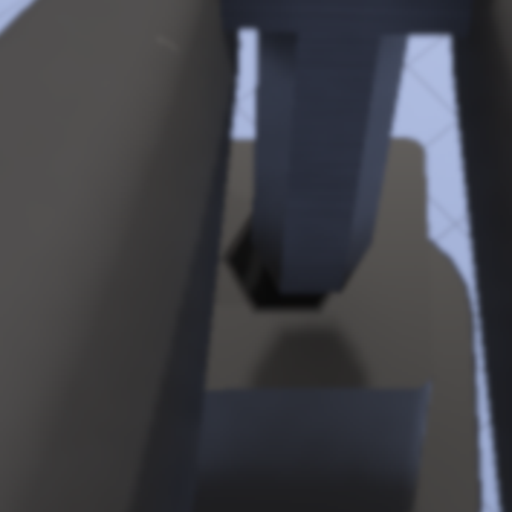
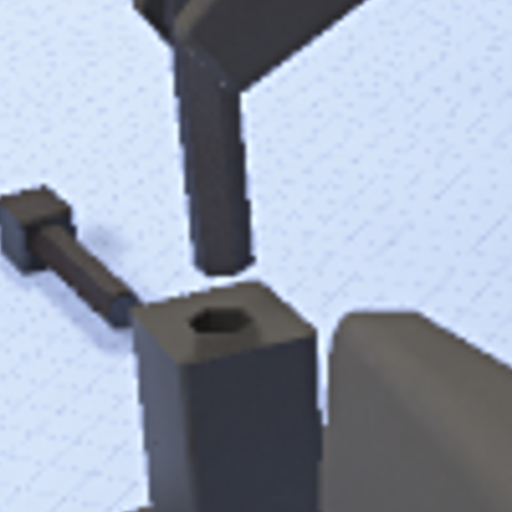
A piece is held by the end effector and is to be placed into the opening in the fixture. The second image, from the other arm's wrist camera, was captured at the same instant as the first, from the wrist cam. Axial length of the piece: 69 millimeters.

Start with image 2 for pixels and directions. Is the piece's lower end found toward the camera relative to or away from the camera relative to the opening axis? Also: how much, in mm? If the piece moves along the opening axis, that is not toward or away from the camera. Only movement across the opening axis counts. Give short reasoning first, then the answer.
Image 2: leading end at [224, 269], opening at [220, 319]
Image 1: leading end at [311, 246], opening at [287, 257]
Let g be the gap along the axis, d the offset away from image 2's camera, and s the offset to the right in image 2
s ≈ 1.2 mm
In image 2 it looks 8.3 mm out along the axis: 0.91 g + 0.42 d = 8.3
In image 1 it looks 2.1 mm across the axis (right is positive): 0.91 d - 0.42 s = 2.1
Solving: g = 7.8 mm, d = 2.9 mm
Final answer: 2.9 mm away
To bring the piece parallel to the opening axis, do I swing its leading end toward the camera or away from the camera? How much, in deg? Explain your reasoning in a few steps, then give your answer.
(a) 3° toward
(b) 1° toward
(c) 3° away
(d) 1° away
If it were straight, the piece would be seen about 67° from end-on
It's seen about 70° from end-on
Its rear end leans 70 - 67 = 3° away from the camera, so its leading end points toward the camera
Final answer: c
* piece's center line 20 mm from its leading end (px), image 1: [322, 141]
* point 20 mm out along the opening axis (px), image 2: [212, 207]
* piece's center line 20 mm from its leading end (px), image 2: [213, 152]
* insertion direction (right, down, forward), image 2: [0.13, 0.88, 0.46]
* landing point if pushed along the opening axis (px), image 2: [227, 311]
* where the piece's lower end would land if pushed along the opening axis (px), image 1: [312, 280]
